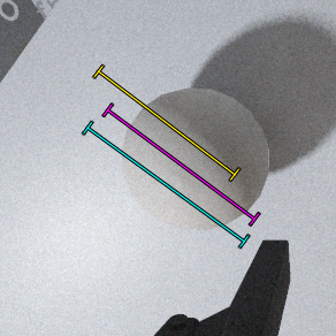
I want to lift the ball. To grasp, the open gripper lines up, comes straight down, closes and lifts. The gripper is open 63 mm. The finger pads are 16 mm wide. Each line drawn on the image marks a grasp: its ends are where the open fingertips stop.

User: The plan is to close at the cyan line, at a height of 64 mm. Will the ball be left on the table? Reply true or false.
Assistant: true
